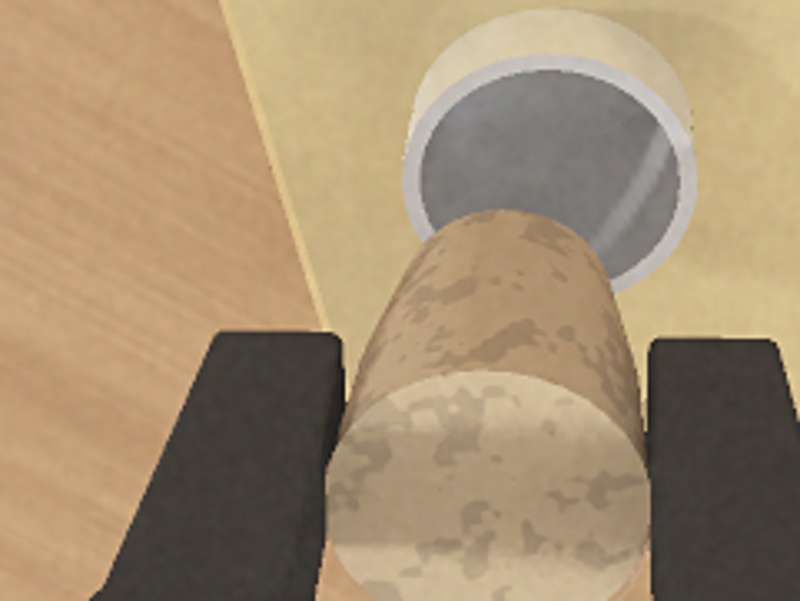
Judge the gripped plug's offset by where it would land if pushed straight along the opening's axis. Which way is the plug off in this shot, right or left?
It's off to the left.
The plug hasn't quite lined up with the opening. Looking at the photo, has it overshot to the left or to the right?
It has overshot to the left.
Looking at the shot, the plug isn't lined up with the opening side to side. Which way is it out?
Left
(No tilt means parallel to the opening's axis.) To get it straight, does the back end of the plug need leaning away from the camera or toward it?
Away from the camera
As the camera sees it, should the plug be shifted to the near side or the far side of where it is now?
the near side
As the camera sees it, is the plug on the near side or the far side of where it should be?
the far side
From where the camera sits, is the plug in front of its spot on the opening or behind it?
behind
